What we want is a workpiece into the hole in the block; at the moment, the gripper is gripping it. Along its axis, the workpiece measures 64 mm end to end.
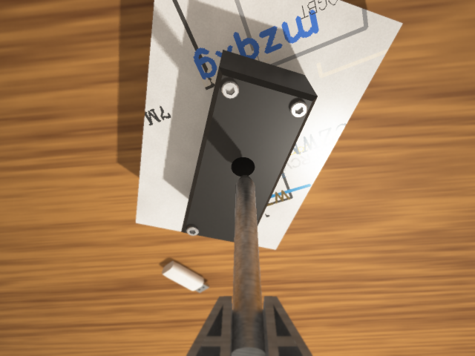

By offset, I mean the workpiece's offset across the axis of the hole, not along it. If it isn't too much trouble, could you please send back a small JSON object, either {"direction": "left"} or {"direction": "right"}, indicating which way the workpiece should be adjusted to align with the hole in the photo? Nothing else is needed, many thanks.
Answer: {"direction": "left"}
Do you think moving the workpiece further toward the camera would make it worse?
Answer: No
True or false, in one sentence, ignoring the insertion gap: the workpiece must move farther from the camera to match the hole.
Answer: False, it must not move farther from the camera.
